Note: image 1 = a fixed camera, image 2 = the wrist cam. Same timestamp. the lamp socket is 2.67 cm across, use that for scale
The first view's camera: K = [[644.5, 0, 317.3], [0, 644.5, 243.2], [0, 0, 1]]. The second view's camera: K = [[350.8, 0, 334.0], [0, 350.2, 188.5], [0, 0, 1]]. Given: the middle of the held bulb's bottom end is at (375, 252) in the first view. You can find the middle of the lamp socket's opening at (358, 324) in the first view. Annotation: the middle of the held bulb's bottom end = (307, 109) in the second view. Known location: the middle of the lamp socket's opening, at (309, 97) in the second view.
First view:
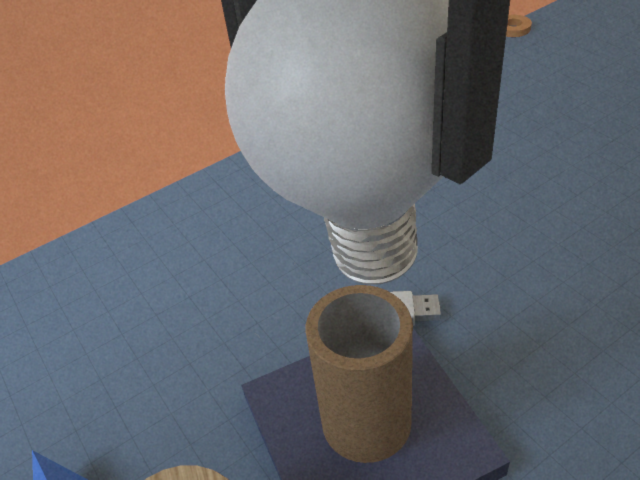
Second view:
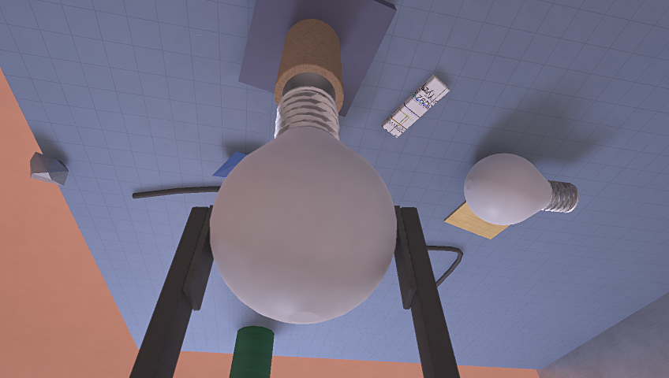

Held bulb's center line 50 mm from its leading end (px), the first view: (356, 124)
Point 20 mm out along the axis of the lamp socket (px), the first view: (355, 283)
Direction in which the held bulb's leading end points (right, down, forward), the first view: [0.16, 0.63, 0.76]
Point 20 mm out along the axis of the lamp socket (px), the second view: (307, 119)
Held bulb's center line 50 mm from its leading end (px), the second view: (305, 203)
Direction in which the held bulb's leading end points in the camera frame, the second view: [-0.03, -0.78, 0.63]
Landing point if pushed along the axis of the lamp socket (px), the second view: (309, 80)
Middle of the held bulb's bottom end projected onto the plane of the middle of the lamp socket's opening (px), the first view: (378, 308)
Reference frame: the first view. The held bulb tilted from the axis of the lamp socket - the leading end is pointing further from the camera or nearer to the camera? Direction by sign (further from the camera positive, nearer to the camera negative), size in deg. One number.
6
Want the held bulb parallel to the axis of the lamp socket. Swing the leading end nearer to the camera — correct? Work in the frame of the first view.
Yes
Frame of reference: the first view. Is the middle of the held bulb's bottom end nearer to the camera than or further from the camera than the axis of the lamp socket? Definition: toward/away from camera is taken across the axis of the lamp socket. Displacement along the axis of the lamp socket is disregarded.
Further
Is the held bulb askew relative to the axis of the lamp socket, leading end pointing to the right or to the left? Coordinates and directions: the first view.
Right
